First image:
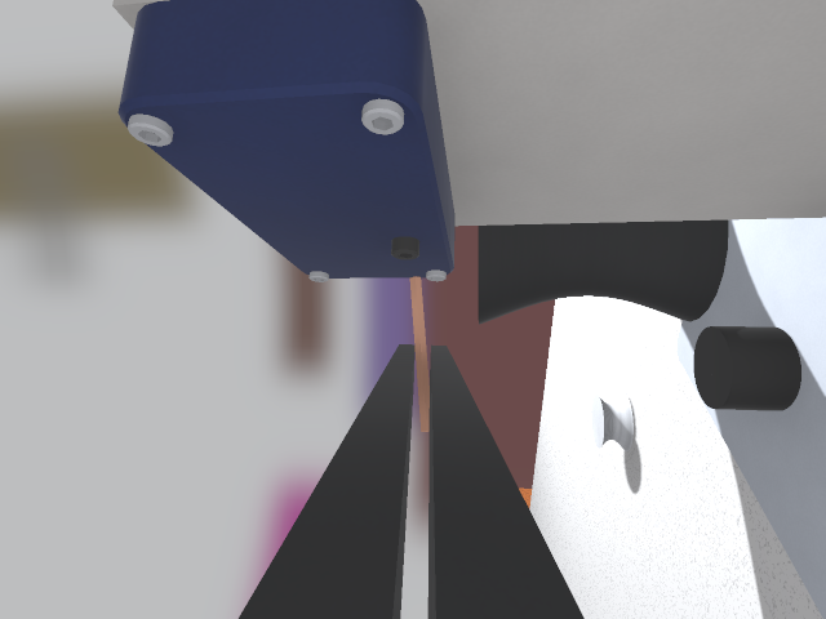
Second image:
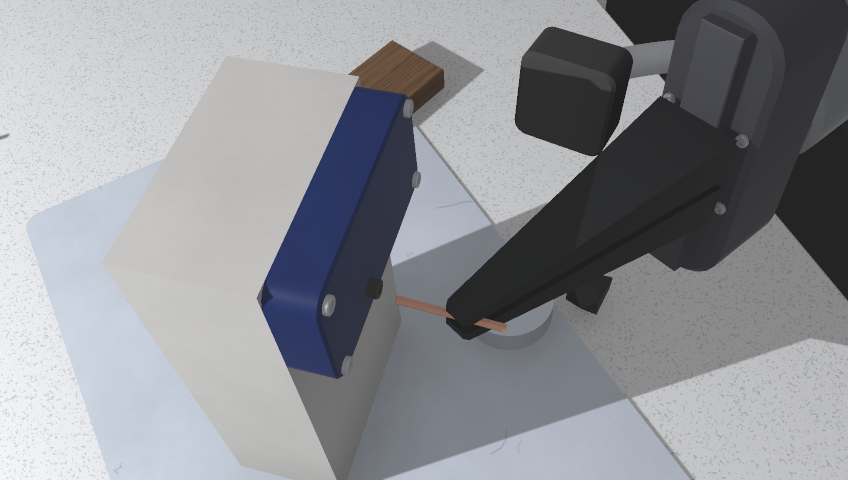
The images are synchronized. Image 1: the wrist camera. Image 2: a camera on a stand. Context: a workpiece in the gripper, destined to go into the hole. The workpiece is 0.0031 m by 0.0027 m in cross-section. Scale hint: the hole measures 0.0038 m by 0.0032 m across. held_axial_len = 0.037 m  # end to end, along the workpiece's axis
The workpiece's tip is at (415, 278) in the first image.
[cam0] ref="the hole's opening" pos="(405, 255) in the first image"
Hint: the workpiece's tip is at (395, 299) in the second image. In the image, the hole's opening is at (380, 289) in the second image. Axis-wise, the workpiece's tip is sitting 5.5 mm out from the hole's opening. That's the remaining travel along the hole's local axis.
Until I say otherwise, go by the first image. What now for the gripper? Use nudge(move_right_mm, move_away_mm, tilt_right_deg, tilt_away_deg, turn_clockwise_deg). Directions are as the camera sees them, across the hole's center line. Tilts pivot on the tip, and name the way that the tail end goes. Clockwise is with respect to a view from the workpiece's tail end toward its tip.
nudge(-2.7, -0.5, -6, 1, -8)

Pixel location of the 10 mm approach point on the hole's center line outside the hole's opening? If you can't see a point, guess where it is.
(403, 294)

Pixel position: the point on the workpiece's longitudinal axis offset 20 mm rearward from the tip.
(421, 358)

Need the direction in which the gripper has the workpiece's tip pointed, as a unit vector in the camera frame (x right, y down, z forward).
[-0.07, -0.97, 0.24]

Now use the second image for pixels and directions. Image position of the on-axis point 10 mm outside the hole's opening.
(409, 295)

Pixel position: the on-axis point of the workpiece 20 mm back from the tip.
(455, 315)

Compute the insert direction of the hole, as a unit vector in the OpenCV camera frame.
[-0.96, -0.19, 0.21]

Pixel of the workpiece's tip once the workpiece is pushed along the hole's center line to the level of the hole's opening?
(380, 295)

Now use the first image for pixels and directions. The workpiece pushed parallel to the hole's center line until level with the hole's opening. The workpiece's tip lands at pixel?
(416, 257)
